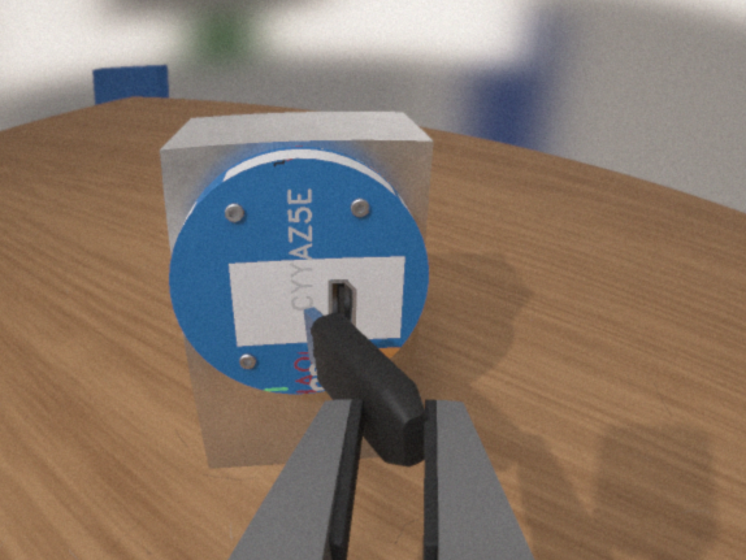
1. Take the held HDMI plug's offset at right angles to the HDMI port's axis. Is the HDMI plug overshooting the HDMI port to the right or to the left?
left

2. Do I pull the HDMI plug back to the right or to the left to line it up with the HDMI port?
right

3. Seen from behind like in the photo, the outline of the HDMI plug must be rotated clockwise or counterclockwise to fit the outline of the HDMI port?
clockwise

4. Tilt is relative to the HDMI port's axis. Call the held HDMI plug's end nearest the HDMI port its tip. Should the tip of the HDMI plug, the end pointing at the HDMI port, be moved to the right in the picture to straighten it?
Yes

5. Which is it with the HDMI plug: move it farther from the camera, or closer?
Move it farther from the camera, 0.7 mm.
